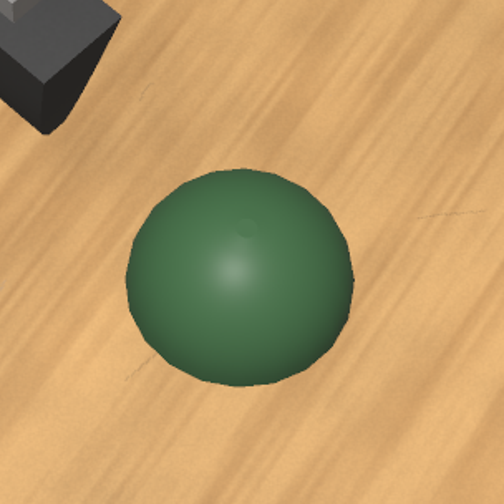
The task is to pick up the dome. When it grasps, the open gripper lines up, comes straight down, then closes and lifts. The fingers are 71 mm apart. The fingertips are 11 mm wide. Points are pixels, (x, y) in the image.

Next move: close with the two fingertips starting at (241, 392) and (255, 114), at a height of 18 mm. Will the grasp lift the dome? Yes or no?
No
